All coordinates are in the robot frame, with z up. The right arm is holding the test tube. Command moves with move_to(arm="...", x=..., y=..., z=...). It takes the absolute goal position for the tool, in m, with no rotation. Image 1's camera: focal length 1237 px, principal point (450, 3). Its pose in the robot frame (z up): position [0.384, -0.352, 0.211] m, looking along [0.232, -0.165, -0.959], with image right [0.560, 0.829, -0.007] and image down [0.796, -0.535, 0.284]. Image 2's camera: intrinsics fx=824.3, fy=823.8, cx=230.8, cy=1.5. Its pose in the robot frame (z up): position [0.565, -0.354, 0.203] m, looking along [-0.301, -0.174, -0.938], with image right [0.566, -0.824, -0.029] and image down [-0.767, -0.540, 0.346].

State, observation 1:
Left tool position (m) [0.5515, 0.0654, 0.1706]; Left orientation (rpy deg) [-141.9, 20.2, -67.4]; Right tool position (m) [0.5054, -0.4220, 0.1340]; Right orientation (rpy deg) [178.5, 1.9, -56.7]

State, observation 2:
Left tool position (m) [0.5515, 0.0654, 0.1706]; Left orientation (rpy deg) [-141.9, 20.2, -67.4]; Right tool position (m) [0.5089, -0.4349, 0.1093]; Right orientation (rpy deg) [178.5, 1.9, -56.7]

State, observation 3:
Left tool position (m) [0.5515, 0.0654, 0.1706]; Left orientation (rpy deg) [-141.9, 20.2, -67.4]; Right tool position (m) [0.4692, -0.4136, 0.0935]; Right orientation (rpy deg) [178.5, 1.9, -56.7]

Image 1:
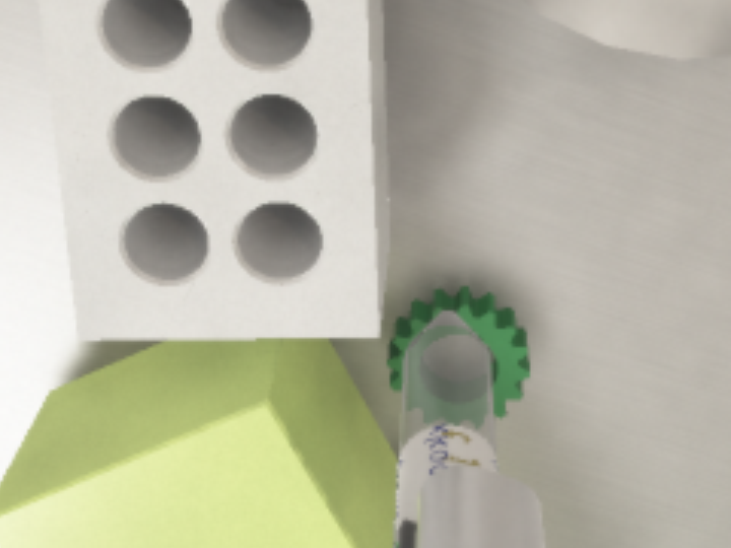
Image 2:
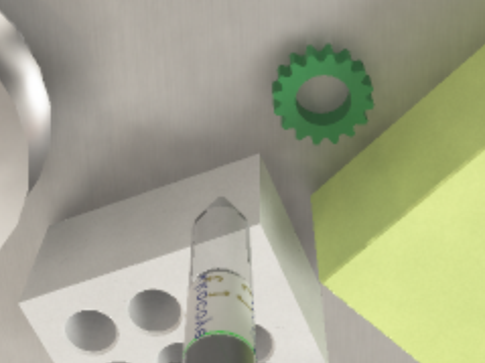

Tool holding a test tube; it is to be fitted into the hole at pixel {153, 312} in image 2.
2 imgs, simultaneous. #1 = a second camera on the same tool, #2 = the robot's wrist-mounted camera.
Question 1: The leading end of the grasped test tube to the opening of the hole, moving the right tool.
move_to(arm="right", x=0.4296, y=-0.4194, z=0.0900)
